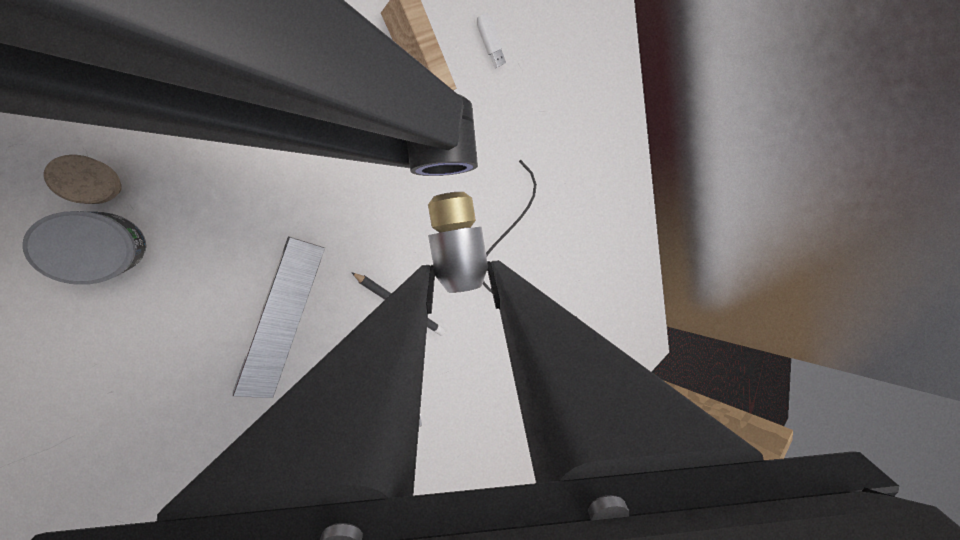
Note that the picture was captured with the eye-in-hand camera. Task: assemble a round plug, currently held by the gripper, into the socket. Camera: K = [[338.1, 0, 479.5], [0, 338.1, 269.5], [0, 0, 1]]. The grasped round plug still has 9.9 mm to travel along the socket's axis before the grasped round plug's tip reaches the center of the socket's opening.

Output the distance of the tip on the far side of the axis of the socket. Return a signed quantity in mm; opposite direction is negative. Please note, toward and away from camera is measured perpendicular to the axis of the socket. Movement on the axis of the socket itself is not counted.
-2.3

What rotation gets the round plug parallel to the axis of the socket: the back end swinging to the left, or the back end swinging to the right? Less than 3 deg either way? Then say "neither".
left

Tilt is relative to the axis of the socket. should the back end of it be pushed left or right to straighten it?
left

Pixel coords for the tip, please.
(448, 194)

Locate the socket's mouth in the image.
(444, 169)

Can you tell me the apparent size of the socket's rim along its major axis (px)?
46 px

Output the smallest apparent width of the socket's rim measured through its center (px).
9 px

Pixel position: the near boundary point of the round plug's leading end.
(448, 192)

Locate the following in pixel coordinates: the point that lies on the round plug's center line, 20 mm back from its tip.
(457, 246)

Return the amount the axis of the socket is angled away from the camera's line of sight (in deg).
79 deg

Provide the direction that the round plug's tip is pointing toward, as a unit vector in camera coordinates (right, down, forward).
[-0.16, -0.98, -0.10]

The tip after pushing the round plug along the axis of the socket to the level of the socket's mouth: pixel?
(446, 168)

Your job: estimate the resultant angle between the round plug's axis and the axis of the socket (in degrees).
4 deg
